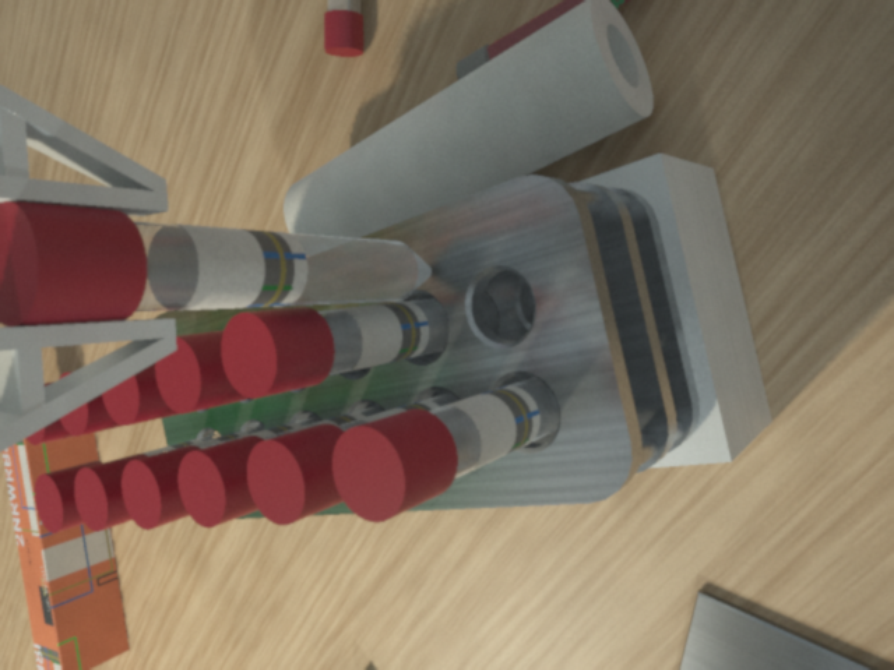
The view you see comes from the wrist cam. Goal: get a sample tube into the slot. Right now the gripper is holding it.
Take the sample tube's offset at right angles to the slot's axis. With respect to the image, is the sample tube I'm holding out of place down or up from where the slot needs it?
up

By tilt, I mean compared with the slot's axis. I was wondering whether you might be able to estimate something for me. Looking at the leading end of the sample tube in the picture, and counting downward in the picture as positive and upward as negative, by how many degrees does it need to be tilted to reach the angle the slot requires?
-2.5°

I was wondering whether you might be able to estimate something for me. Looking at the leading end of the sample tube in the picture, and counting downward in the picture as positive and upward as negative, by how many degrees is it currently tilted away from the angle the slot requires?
+2.5°

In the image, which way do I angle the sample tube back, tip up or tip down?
Tip up

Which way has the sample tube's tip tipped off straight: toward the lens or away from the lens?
Away from the lens, by 2.4°.

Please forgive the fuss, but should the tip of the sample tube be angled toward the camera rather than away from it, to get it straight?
Yes

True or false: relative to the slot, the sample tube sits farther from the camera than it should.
True

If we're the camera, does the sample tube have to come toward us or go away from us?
toward us
